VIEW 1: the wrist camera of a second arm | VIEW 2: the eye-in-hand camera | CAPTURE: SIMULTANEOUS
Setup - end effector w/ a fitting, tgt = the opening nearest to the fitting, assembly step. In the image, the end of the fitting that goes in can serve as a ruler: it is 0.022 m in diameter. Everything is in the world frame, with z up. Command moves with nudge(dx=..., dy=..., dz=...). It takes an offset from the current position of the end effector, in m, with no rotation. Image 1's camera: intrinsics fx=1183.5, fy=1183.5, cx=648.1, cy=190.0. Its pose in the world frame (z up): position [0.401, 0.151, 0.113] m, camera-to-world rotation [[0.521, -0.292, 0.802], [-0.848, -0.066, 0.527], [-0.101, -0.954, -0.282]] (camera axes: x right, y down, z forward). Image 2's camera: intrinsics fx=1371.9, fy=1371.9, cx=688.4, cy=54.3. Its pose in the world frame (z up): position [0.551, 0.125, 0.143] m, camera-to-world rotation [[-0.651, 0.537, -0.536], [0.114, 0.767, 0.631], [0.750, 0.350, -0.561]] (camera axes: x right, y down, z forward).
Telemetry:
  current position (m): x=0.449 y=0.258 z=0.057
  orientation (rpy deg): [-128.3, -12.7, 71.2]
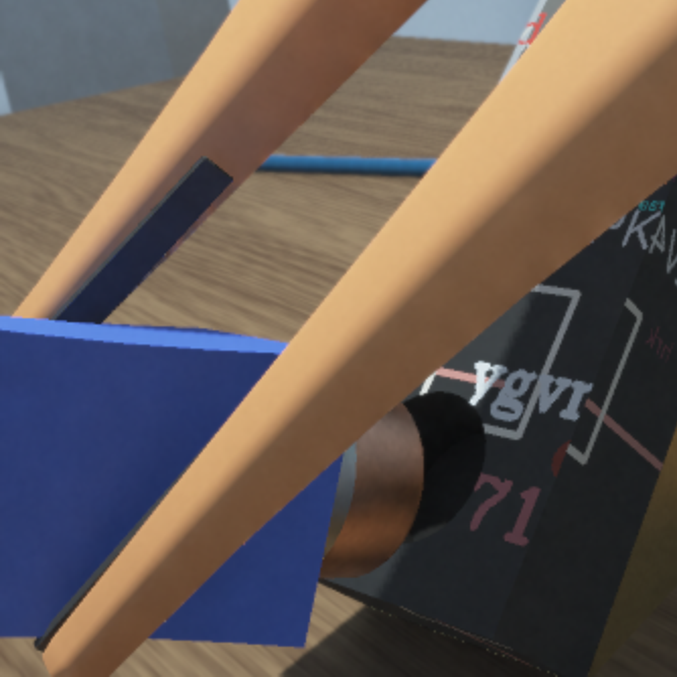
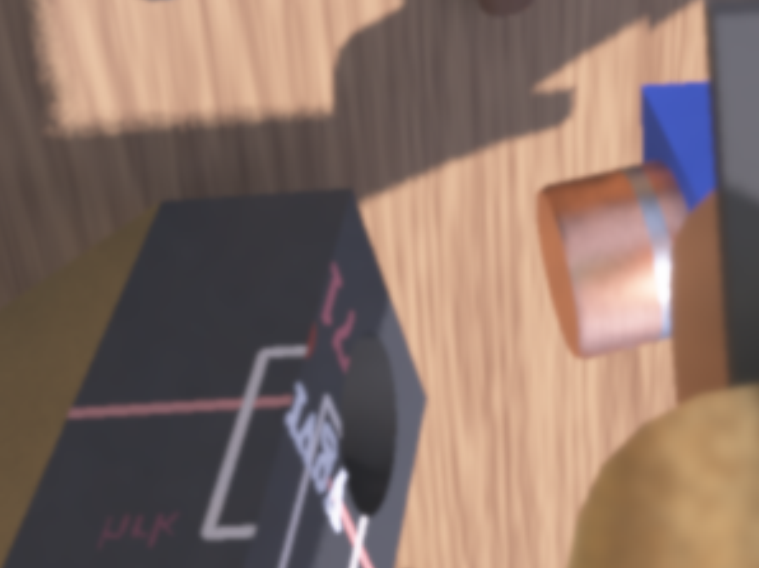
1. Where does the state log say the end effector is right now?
x=0.449 y=0.258 z=0.057
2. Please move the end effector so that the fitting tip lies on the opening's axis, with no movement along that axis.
nudge(dx=0.007, dy=0.016, dz=0.006)
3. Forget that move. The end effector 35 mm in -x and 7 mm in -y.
nudge(dx=-0.035, dy=-0.007, dz=0.000)
